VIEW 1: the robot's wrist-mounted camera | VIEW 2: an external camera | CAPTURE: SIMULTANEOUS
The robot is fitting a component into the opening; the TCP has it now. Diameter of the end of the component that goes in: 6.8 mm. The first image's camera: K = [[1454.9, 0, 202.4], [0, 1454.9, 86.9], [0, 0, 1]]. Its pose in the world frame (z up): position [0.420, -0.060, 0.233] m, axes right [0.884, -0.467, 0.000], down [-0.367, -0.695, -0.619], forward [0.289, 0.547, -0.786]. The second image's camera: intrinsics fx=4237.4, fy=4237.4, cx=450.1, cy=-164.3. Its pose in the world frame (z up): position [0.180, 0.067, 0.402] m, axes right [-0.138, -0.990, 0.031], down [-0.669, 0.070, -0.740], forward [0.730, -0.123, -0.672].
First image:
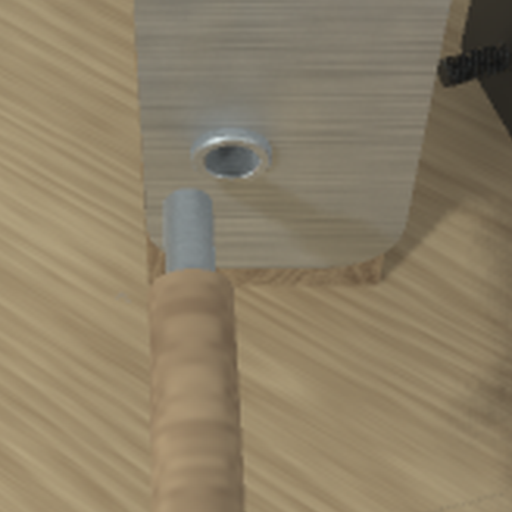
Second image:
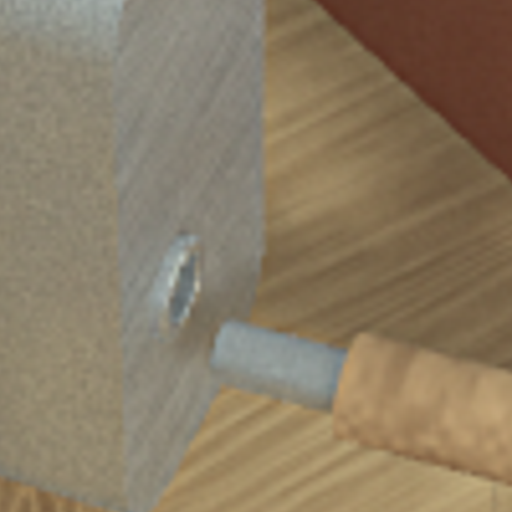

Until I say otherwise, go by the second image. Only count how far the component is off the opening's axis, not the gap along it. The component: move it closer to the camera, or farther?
Farther
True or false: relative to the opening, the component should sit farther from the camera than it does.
True
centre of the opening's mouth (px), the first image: [231, 162]
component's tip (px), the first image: [188, 201]
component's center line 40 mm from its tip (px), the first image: [197, 475]
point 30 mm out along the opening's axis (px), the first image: [234, 353]
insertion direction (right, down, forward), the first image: [0.00, -0.79, 0.62]
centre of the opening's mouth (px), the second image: [185, 290]
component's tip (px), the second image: [220, 350]
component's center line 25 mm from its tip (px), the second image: [448, 411]
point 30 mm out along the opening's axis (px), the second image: [452, 369]
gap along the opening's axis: 6.4 mm
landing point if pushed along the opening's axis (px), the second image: [163, 332]
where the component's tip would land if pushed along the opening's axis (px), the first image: [188, 163]
